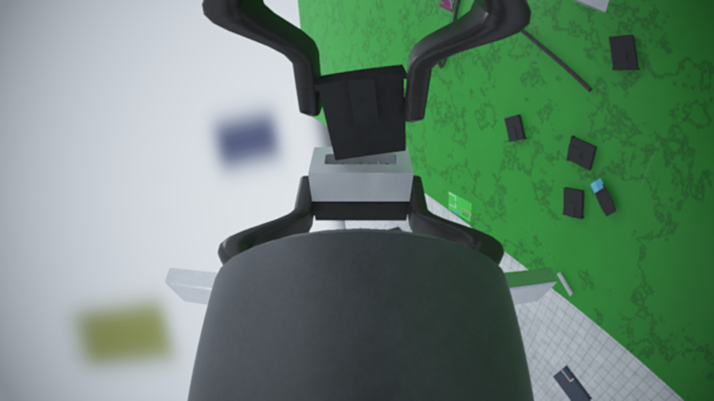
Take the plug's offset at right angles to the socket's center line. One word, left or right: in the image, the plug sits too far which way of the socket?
right
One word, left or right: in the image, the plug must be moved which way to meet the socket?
left
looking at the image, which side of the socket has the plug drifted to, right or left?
right
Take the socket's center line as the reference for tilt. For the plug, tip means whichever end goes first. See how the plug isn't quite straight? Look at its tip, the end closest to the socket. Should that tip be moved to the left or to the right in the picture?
Left
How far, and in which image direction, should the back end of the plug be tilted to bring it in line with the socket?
7° to the right
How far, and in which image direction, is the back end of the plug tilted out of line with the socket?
7° to the left
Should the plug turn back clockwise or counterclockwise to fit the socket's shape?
clockwise
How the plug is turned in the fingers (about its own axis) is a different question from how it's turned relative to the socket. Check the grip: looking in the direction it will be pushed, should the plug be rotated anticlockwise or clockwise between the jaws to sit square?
It should be rotated clockwise between the jaws.
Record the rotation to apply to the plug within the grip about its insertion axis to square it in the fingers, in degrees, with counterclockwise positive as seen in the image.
-10°
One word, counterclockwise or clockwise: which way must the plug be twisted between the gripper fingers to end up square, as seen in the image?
clockwise
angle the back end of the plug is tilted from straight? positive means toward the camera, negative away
+7°
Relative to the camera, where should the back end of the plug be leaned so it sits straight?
Away from the camera
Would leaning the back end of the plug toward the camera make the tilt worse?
Yes
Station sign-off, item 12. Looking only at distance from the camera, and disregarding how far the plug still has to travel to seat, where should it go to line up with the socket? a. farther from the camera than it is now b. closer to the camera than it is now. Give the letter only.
b
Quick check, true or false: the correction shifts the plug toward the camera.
True
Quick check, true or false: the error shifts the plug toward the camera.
False
